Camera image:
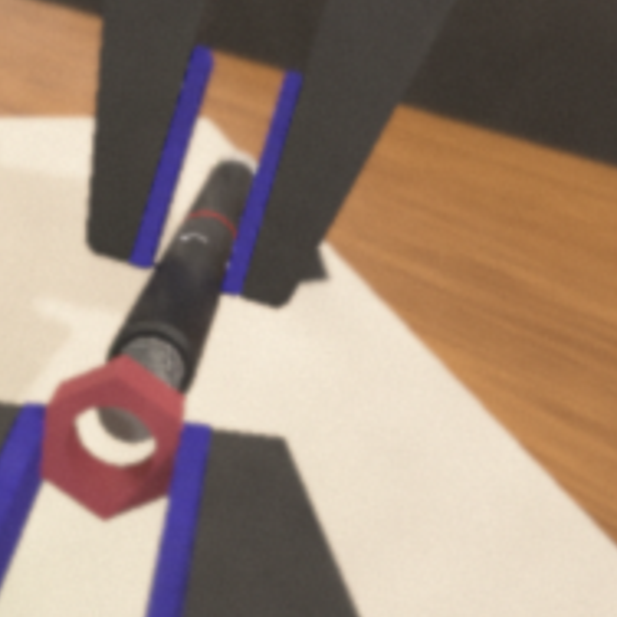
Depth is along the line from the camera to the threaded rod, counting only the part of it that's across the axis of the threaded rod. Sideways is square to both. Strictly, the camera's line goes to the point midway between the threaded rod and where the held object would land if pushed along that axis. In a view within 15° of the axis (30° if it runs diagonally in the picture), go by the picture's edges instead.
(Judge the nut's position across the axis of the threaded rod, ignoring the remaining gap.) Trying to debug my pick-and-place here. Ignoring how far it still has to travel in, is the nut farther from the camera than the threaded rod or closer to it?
Closer
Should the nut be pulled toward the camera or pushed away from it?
pushed
